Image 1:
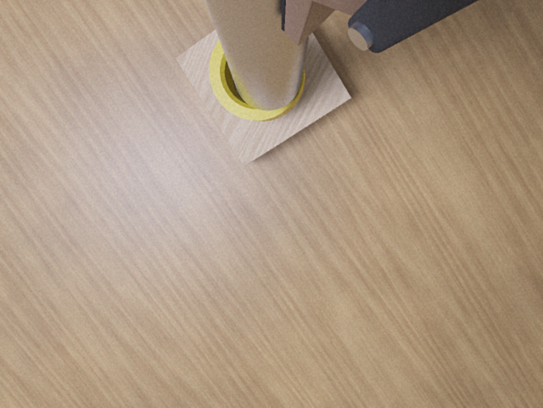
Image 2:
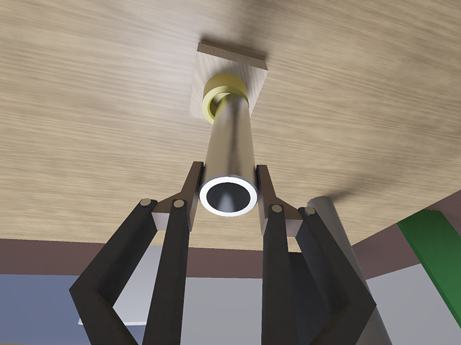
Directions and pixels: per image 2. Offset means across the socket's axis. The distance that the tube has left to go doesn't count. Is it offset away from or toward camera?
Toward
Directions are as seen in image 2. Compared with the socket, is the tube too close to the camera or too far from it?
Too close
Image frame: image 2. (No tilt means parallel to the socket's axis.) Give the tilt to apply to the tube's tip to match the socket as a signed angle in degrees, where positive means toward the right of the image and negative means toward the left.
-3°
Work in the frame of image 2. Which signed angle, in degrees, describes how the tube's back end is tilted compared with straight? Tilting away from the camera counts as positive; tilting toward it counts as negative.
-11°
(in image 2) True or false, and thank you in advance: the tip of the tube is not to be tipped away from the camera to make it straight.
True
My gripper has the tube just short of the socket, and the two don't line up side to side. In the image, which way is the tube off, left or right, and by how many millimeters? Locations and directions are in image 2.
Right, 7.3 mm
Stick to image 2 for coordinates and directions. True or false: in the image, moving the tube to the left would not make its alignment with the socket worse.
True
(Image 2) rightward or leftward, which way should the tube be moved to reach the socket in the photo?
leftward
